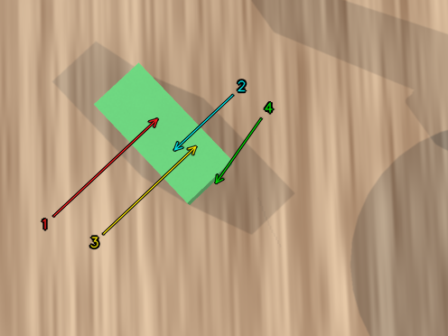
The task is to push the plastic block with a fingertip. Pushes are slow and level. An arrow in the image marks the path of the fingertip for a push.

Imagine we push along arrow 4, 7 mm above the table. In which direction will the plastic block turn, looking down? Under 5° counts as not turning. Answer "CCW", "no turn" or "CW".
CW
